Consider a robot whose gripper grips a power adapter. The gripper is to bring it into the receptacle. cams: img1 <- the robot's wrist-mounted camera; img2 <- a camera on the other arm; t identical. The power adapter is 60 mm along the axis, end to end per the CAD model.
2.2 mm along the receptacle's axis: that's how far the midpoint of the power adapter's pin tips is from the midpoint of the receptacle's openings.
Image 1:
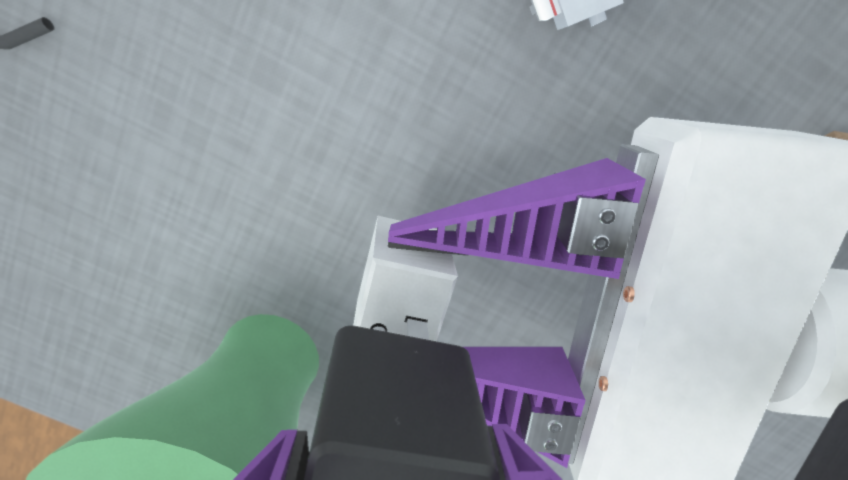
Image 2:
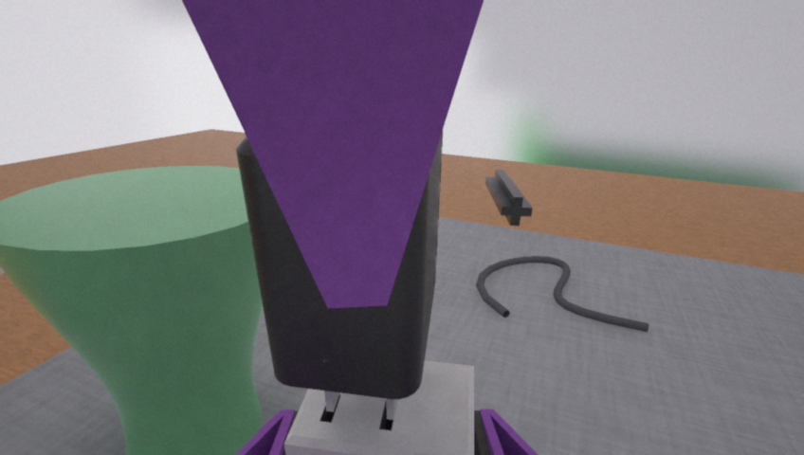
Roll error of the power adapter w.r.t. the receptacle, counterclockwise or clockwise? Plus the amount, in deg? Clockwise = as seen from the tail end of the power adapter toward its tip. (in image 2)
0 deg

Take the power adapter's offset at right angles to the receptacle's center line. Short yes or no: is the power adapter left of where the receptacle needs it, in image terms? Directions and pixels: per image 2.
No

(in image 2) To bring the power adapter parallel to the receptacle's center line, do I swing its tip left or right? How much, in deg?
0 deg
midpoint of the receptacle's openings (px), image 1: (396, 334)
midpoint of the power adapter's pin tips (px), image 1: (396, 335)
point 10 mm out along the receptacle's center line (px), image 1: (396, 352)
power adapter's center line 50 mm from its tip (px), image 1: (396, 466)
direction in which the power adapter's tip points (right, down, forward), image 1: [-0.06, -0.38, 0.92]
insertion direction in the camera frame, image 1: [-0.06, -0.38, 0.92]
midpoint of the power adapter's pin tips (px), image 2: (368, 385)
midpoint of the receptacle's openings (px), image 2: (364, 392)
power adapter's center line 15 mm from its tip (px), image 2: (366, 332)
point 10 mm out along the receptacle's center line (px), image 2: (363, 358)
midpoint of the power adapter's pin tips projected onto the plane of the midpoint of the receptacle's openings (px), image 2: (368, 392)
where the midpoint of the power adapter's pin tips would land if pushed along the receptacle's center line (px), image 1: (396, 331)
